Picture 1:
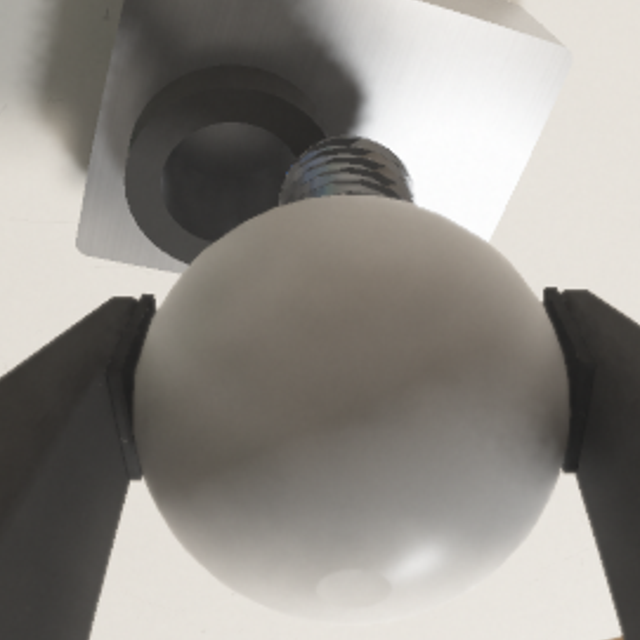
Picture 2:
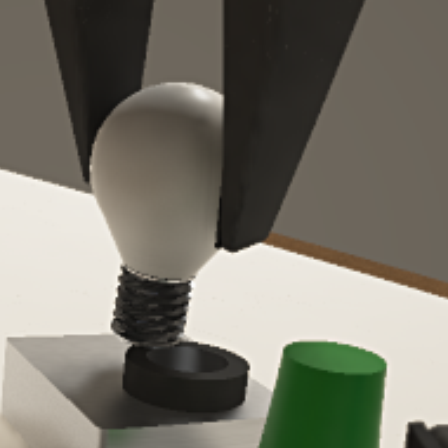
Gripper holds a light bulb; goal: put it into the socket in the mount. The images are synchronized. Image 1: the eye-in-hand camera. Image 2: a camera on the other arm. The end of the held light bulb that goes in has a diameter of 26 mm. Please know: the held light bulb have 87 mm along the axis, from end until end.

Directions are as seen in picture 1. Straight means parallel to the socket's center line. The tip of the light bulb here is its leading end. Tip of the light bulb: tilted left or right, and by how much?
Right by 8.0°

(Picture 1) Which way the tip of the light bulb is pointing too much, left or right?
It points too much to the right.

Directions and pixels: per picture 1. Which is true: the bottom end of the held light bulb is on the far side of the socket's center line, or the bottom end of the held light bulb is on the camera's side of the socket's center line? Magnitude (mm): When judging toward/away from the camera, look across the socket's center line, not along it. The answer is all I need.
Far side, 4.8 mm

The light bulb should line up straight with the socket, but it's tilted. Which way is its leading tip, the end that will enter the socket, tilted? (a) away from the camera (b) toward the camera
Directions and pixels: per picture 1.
a

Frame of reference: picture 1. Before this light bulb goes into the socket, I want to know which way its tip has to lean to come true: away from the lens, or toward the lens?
Toward the lens
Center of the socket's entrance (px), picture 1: (231, 186)
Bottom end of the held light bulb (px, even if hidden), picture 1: (347, 192)
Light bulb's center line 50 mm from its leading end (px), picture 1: (350, 365)
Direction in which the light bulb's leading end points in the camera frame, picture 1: [-0.01, -0.47, 0.88]
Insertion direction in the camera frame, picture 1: [-0.15, -0.51, 0.85]
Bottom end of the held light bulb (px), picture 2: (146, 334)
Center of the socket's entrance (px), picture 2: (187, 358)
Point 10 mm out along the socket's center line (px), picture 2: (191, 329)
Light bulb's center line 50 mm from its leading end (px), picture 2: (172, 195)
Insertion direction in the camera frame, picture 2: [-0.08, 0.97, 0.24]
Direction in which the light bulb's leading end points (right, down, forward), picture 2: [-0.14, 0.92, 0.38]
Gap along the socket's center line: 2.0 mm
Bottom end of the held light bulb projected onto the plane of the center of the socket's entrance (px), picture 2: (145, 339)
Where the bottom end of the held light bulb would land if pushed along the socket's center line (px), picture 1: (346, 187)

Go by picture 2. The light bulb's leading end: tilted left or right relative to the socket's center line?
Left

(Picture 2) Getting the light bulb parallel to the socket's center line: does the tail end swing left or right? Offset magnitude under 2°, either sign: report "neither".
Left

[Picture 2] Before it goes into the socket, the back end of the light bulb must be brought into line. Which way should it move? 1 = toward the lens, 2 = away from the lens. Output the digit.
2
